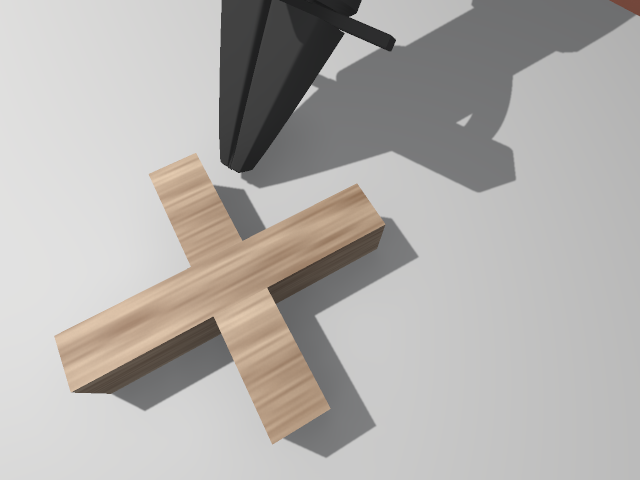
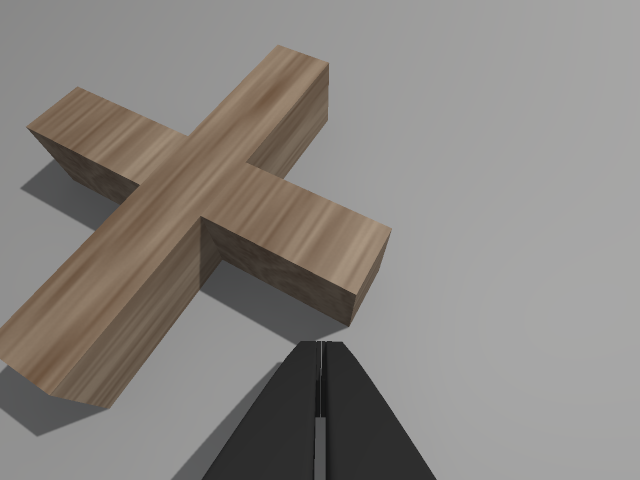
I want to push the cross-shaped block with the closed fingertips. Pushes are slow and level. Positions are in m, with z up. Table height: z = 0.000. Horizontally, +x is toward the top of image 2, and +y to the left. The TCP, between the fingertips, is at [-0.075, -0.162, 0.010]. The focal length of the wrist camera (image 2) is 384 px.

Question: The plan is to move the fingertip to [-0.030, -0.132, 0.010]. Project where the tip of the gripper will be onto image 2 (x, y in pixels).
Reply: [246, 242]

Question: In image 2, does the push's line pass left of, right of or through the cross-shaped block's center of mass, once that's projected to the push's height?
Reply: Right of it

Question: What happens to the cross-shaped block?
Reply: It slides, and turns counterclockwise by about 10° (seen from above).

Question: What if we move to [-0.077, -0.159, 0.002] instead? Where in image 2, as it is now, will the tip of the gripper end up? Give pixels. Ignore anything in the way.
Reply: [313, 367]

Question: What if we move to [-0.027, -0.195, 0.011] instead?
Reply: [402, 234]
